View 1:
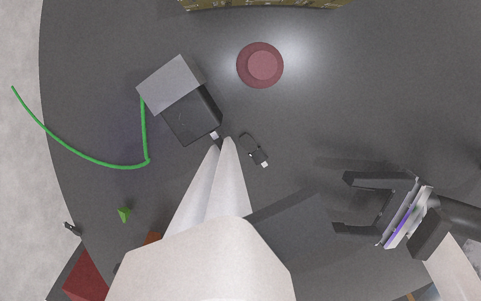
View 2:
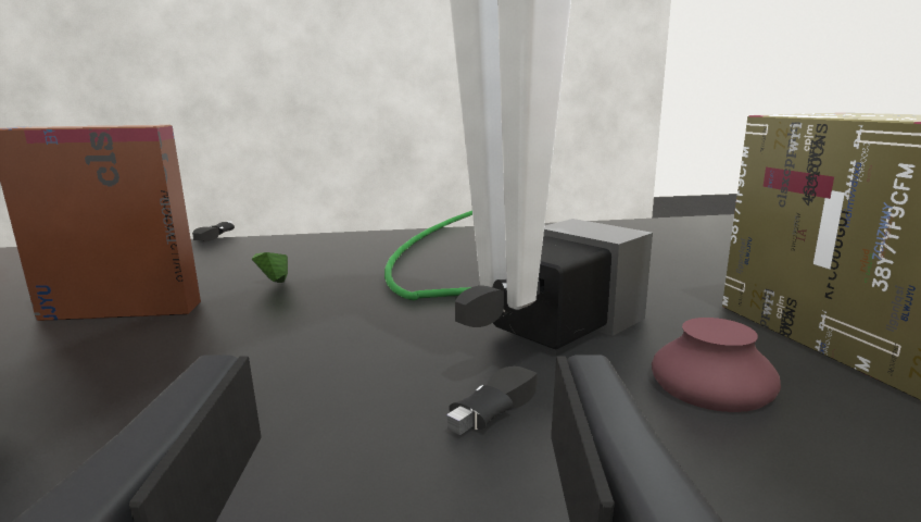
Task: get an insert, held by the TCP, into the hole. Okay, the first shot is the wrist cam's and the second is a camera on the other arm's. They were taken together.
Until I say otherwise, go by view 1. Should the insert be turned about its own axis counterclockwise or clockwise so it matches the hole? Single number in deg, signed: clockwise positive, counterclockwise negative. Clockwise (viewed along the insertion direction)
0
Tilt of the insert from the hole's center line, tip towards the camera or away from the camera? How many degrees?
0 degrees
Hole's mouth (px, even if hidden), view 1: (211, 129)
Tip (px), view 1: (212, 131)
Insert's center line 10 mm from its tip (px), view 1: (219, 141)
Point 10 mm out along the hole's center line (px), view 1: (217, 139)
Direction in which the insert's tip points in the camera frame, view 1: [-0.51, -0.79, -0.34]
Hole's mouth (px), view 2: (538, 284)
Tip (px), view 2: (534, 285)
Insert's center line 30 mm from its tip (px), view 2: (479, 306)
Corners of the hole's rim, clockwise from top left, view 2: (533, 276), (543, 279), (543, 292), (532, 289)
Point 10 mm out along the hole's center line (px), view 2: (521, 291)
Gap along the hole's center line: 2.1 mm
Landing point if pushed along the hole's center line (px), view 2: (538, 284)
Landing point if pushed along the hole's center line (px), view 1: (211, 129)
